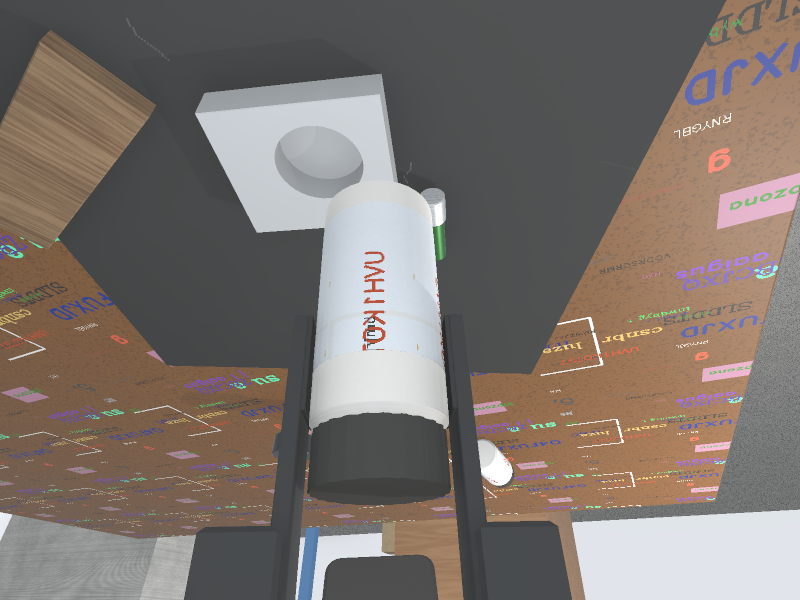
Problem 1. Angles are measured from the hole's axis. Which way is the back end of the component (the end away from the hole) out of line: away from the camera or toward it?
Away from the camera
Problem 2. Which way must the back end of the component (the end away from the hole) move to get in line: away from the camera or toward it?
Toward it
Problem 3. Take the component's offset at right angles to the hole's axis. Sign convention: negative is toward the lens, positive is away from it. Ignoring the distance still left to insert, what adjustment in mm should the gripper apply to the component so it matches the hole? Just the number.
25.5
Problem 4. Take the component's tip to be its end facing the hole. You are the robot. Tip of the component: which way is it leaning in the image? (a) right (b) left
b
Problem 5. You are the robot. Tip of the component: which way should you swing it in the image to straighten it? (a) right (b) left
a
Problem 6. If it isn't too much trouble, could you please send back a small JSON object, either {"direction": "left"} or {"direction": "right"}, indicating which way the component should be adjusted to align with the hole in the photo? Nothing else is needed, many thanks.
{"direction": "left"}
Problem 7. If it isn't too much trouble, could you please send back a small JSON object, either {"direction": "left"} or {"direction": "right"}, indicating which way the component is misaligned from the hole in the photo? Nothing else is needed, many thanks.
{"direction": "right"}
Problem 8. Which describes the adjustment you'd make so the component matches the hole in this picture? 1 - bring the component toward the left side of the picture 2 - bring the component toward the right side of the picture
1
